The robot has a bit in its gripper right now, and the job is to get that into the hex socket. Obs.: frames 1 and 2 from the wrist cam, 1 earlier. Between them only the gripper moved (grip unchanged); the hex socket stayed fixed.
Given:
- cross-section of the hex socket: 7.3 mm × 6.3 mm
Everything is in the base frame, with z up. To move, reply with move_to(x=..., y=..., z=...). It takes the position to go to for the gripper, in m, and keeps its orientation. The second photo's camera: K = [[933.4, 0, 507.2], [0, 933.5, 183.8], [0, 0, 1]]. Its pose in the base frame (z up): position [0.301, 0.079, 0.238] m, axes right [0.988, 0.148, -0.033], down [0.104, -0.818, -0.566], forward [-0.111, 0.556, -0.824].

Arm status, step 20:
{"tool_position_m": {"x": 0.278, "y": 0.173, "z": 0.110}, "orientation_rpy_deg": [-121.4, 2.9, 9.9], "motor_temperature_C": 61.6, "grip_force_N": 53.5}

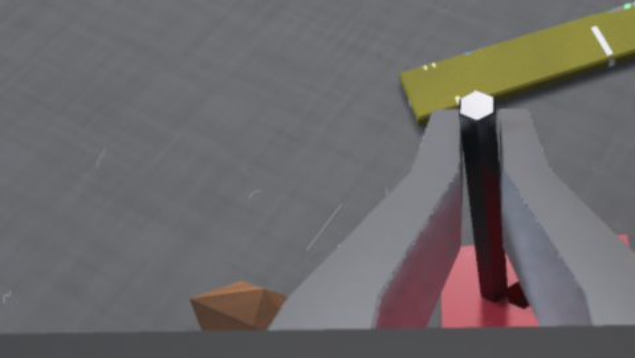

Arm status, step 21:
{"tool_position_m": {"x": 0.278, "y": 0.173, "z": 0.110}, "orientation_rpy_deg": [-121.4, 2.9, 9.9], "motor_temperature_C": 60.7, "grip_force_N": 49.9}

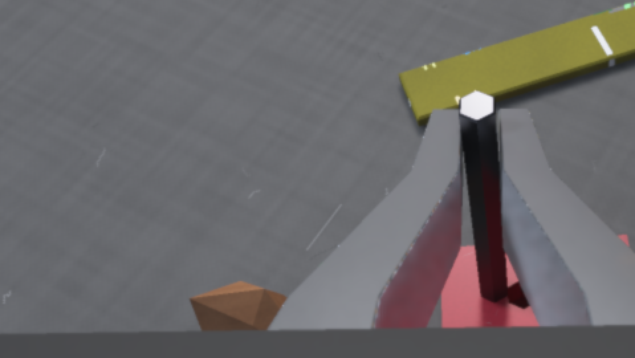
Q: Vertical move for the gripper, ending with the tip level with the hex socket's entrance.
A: move_to(x=0.278, y=0.173, z=0.110)
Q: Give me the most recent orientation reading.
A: [-121.4, 2.9, 9.9]
